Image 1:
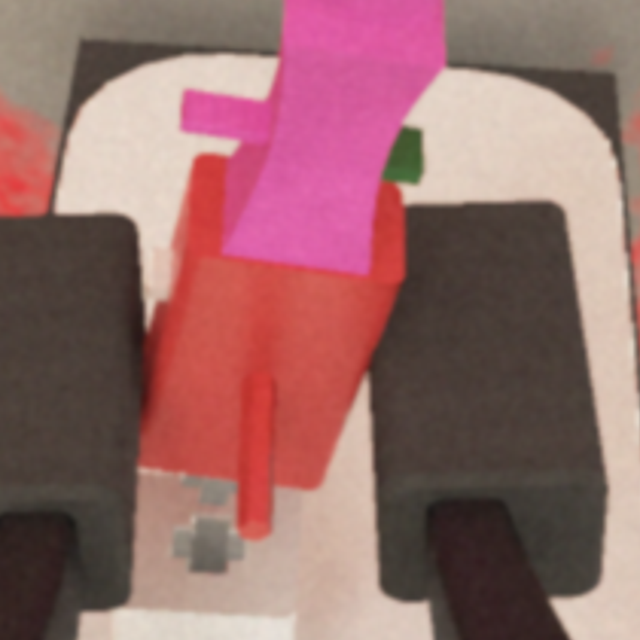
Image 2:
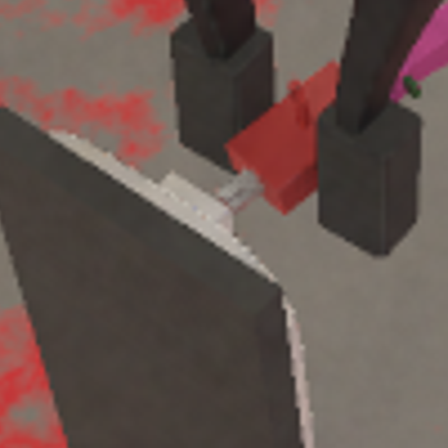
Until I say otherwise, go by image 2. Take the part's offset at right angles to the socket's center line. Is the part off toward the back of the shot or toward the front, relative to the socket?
Toward the back
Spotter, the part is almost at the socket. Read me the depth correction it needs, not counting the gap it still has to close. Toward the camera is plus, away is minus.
+1 mm
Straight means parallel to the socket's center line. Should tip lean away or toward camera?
toward
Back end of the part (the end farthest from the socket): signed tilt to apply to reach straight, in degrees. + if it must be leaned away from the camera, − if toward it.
12°
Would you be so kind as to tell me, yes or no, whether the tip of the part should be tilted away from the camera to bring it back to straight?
No
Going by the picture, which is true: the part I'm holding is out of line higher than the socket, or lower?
lower
